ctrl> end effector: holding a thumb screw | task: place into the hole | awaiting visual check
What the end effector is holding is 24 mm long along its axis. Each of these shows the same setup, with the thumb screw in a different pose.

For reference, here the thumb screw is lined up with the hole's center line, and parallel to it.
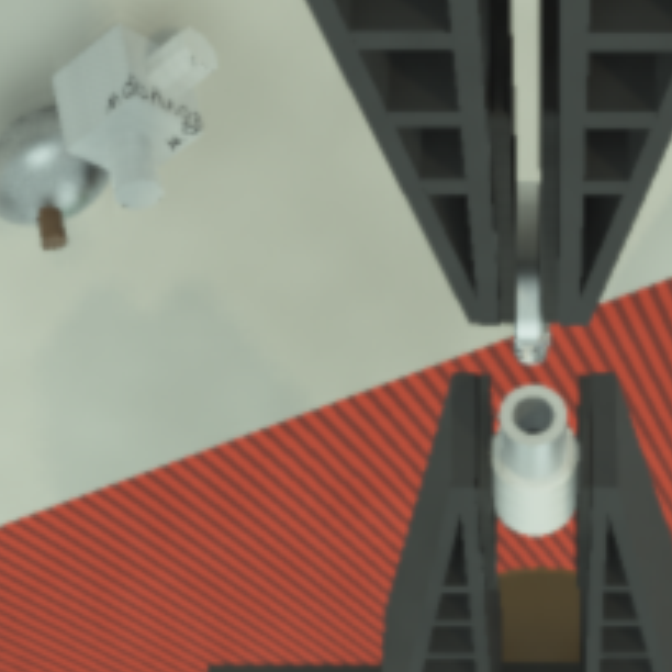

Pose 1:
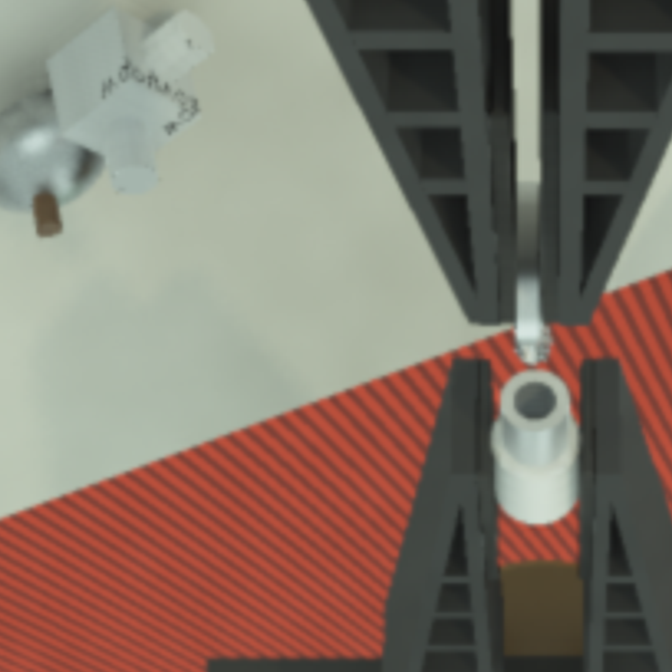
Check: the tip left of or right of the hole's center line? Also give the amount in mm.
0.0 mm
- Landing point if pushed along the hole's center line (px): (534, 397)

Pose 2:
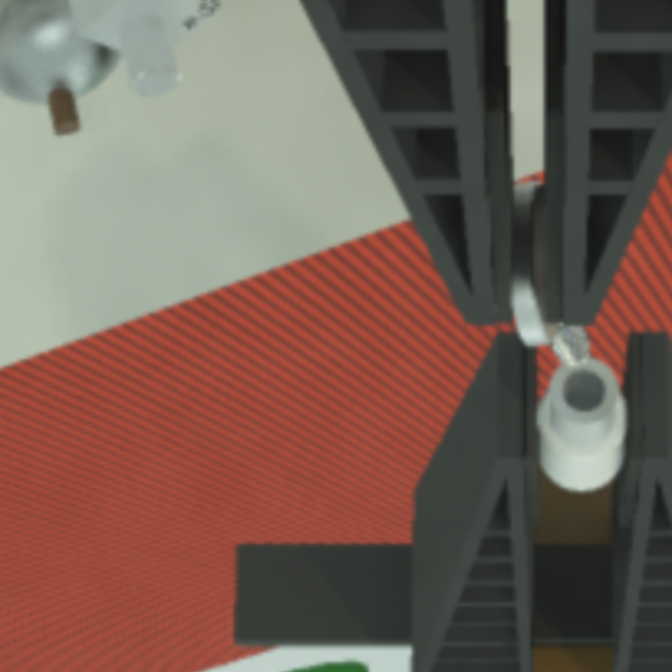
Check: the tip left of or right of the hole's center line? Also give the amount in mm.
1.4 mm left
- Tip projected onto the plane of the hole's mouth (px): (572, 377)

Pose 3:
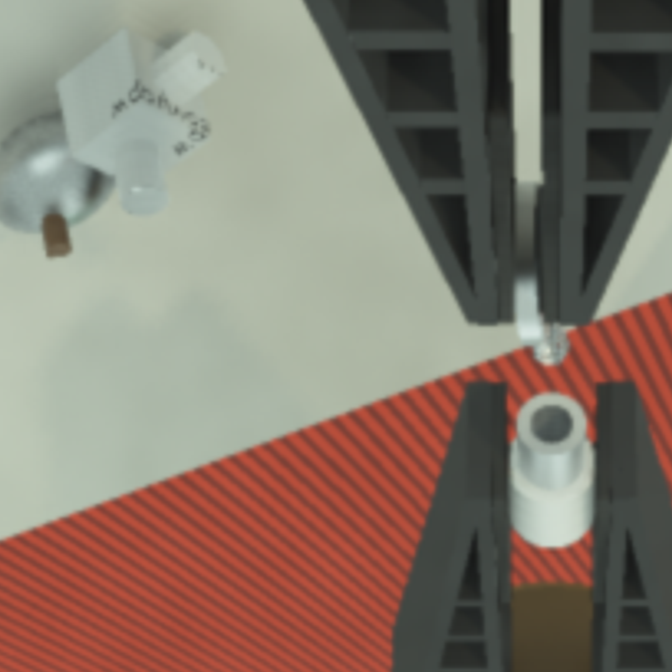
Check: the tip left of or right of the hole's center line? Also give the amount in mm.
0.0 mm
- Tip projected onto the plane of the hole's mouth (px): (551, 398)

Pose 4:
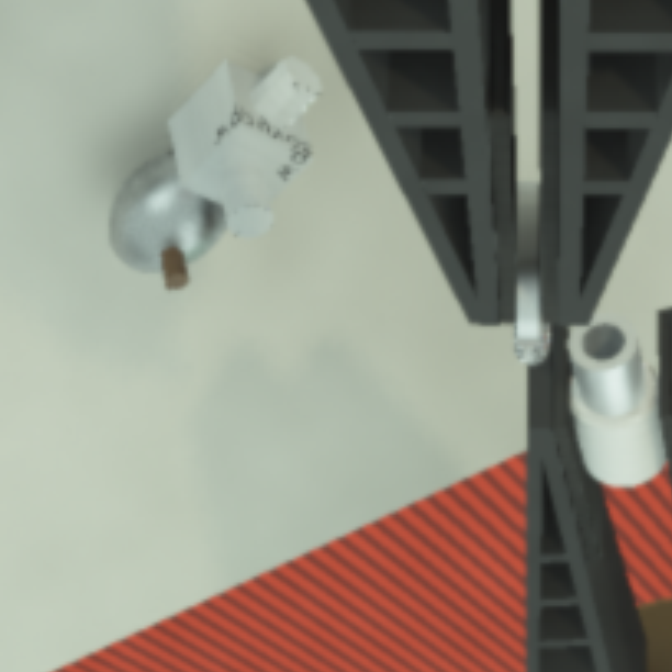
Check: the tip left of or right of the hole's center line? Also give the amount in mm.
8.1 mm left
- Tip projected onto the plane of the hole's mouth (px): (540, 381)

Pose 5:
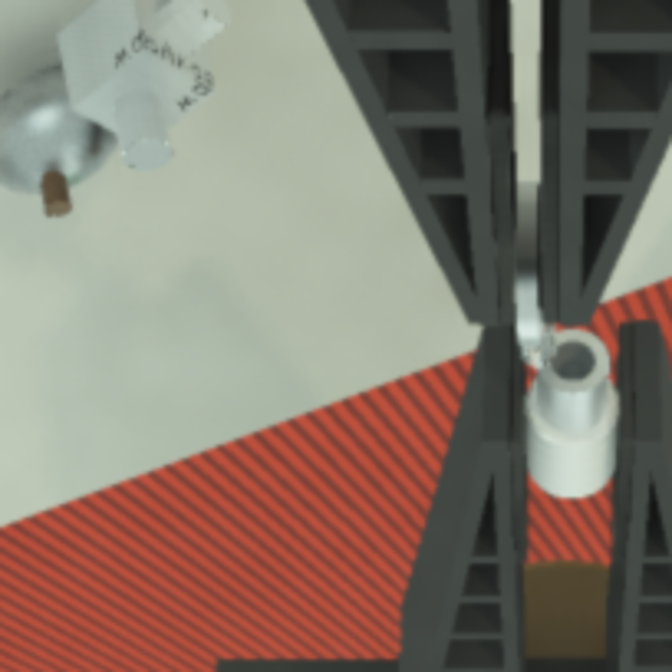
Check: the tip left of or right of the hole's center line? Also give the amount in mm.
3.8 mm left
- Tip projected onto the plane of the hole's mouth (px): (538, 353)

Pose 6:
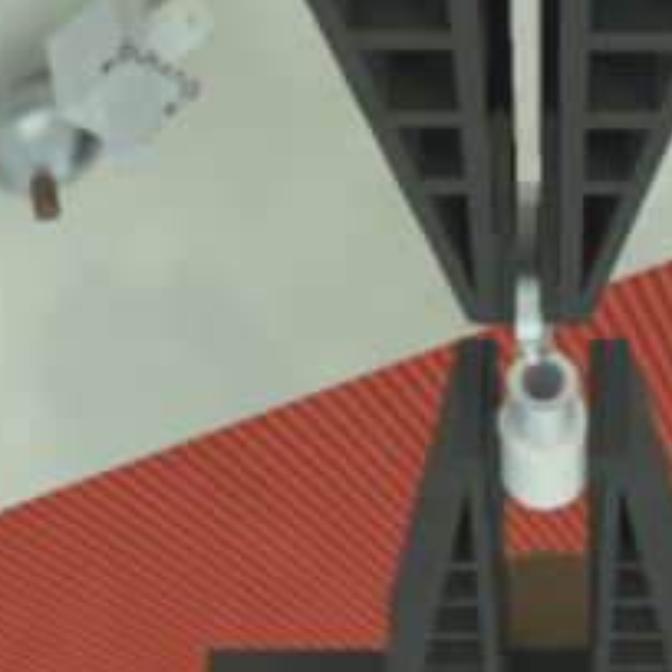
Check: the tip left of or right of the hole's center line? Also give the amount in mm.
0.9 mm left
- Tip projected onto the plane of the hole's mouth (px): (534, 376)

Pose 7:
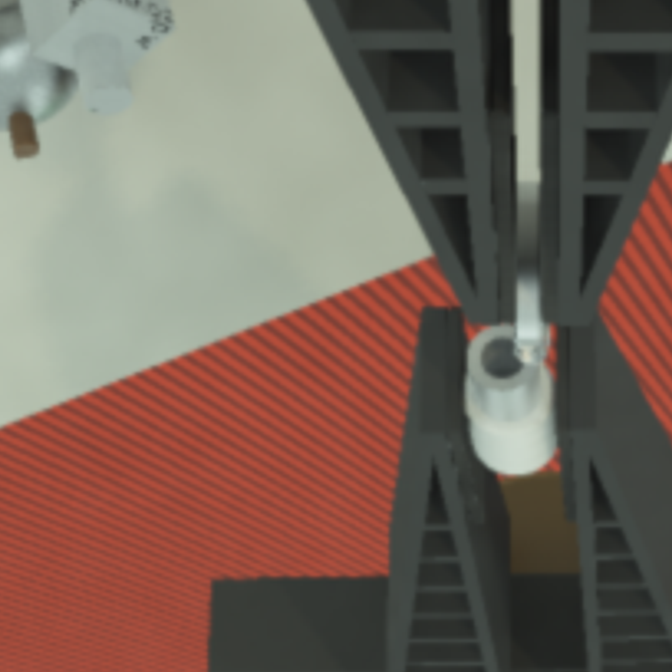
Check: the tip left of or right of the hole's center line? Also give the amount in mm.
3.4 mm right
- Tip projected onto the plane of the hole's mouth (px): (532, 357)
